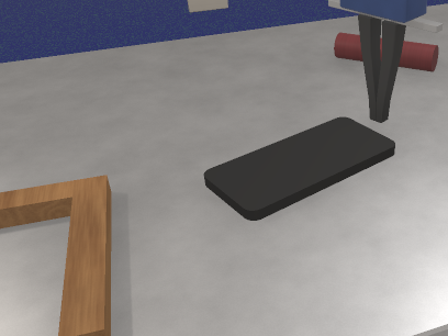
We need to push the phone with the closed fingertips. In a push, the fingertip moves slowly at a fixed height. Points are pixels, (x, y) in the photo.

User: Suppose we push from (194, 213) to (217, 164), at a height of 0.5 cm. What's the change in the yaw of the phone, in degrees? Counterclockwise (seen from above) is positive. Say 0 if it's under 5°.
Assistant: -18
